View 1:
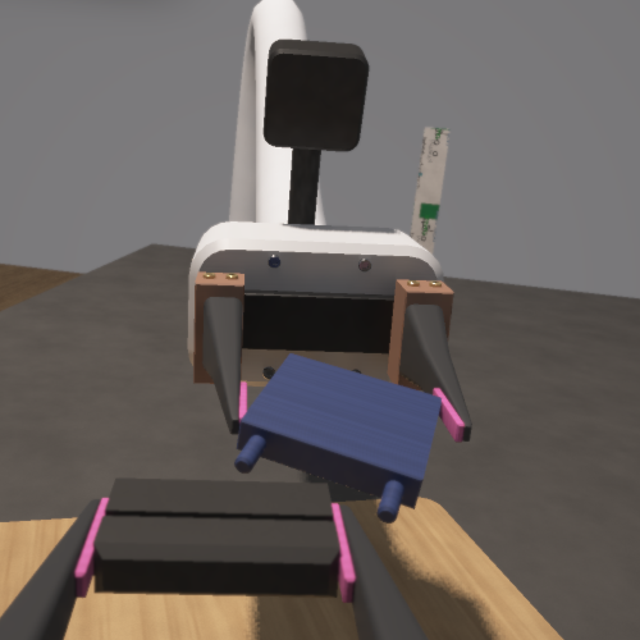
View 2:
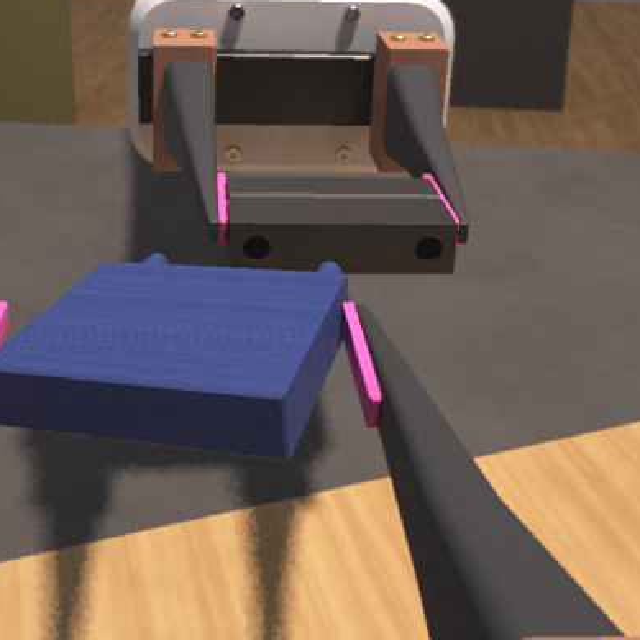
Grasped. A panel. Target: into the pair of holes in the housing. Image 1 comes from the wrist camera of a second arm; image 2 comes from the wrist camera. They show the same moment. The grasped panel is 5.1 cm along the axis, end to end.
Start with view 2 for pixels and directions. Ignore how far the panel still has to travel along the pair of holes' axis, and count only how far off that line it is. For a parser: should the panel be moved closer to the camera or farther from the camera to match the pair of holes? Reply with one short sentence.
It should be moved farther from the camera.
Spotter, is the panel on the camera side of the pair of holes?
Yes
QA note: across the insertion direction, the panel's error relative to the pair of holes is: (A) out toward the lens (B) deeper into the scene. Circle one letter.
A
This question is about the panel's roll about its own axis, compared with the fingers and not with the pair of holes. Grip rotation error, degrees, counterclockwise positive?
+5.8°
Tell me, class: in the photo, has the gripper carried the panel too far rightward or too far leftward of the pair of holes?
It has carried it too far leftward.
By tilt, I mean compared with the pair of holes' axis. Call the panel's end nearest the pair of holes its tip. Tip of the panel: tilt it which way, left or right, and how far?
18.6° to the left
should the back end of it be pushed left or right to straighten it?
right
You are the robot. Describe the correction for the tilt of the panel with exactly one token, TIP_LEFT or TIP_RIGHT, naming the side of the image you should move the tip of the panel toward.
TIP_LEFT
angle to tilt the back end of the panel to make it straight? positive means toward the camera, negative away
-11.0°
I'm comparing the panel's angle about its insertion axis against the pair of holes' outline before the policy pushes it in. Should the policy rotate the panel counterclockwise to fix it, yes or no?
No.
